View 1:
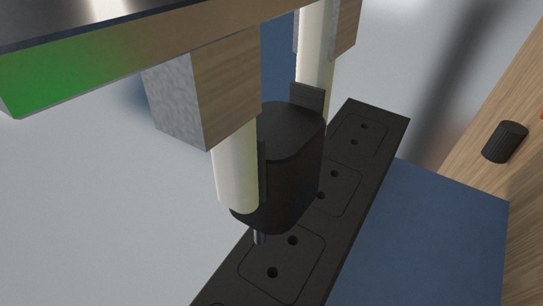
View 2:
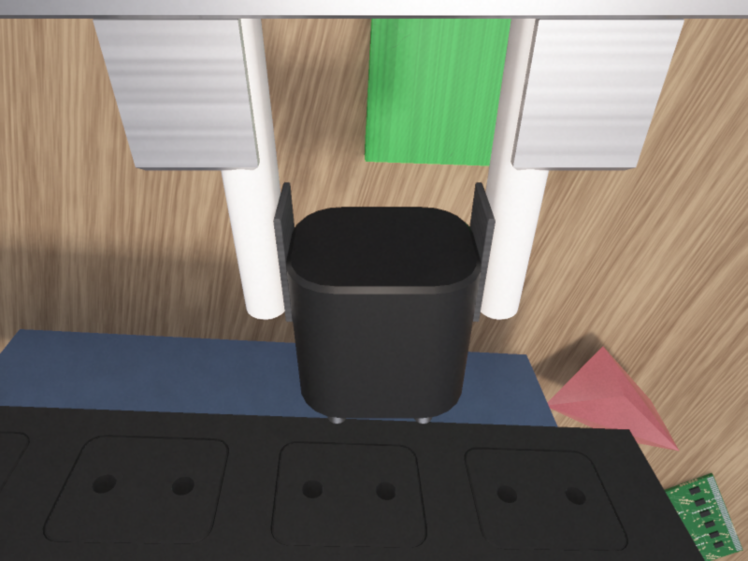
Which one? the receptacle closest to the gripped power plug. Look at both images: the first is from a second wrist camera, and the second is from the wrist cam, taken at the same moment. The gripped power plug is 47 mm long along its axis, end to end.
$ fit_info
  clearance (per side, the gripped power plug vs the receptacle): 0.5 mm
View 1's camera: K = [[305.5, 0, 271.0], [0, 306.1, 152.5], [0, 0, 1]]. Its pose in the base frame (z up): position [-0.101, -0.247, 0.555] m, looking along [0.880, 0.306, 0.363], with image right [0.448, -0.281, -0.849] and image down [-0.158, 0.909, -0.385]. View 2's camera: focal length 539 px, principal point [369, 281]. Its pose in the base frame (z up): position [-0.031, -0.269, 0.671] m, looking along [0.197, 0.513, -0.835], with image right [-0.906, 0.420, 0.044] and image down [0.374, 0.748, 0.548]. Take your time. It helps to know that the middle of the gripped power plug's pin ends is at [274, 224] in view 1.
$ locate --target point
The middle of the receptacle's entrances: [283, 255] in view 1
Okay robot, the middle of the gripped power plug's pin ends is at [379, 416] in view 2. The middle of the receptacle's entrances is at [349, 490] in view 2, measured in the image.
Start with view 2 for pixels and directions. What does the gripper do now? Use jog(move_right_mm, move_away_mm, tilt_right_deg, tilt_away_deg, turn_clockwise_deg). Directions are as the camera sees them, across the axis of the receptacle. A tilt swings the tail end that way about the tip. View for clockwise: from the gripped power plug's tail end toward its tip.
jog(-4.6, 2.4, 5, 6, -2)
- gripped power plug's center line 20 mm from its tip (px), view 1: [274, 188]
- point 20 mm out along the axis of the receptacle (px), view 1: [285, 234]
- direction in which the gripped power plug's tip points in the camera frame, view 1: [0.00, 0.79, 0.61]
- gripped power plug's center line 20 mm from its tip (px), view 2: [381, 353]
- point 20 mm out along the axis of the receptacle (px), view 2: [356, 437]
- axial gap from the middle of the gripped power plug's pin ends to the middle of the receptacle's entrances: 3.1 cm
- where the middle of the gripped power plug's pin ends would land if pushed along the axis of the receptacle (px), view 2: [366, 501]
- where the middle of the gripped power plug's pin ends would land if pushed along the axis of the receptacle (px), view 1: [272, 259]
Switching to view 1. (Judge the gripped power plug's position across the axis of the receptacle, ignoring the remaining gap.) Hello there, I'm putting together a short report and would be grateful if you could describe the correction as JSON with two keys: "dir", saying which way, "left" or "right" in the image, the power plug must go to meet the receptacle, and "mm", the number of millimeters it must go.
{"dir": "right", "mm": 5}
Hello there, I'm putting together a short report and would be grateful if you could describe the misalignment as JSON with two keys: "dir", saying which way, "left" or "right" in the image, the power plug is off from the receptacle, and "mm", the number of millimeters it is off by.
{"dir": "left", "mm": 5}
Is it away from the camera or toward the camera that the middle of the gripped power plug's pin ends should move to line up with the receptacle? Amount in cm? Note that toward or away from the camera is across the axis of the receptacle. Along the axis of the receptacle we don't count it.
away, 0.2 cm
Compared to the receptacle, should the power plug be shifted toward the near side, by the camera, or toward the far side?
Toward the far side, 2 mm.
